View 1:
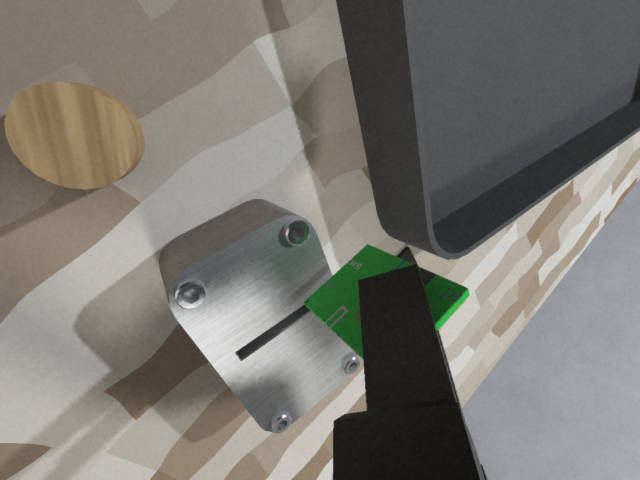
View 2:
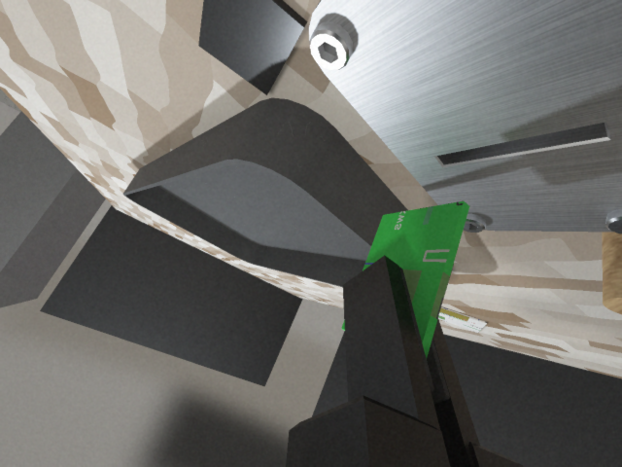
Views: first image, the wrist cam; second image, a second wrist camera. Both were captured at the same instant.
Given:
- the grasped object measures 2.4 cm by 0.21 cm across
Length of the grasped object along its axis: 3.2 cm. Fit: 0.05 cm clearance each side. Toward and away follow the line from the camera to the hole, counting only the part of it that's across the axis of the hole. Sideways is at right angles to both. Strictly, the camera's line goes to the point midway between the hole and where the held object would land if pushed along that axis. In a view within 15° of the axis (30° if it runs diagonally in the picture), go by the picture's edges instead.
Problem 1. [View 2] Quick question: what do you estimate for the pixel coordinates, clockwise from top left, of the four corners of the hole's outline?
[436, 157], [603, 124], [607, 138], [443, 166]
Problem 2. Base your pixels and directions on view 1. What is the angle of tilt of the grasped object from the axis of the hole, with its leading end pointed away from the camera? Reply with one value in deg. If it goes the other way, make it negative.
1.1
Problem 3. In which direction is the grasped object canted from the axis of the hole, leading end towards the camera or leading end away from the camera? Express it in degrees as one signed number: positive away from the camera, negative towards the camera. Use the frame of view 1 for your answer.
1.1
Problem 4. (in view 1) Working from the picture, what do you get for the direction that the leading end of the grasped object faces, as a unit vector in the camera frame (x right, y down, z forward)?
[-0.52, -0.28, 0.81]
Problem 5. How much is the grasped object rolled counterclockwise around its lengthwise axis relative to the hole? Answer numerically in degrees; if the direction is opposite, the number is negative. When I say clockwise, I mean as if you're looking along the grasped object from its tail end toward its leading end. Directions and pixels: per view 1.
10.0
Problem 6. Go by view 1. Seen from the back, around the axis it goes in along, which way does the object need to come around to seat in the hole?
Clockwise
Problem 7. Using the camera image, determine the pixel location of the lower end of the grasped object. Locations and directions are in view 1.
[337, 274]
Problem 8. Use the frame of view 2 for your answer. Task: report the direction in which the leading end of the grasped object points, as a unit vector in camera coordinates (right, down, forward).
[0.38, -0.89, 0.26]
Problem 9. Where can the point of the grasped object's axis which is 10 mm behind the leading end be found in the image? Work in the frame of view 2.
[407, 248]
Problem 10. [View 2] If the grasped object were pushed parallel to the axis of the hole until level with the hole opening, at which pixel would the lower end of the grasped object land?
[427, 189]
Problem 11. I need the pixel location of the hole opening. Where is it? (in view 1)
[278, 328]
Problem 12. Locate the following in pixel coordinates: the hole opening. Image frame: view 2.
[507, 149]
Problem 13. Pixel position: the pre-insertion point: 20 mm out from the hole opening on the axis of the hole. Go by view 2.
[478, 252]
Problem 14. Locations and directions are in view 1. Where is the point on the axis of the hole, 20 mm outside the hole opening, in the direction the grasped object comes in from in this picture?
[314, 373]
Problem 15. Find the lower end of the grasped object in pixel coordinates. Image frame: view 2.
[420, 210]
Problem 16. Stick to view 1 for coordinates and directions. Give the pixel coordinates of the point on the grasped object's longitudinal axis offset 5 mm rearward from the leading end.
[348, 281]
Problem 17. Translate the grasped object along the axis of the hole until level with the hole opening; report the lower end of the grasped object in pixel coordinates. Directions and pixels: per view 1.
[326, 266]
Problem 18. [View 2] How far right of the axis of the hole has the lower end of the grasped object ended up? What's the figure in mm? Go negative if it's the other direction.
-12
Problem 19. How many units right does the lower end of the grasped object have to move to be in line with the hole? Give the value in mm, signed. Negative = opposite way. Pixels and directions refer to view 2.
12
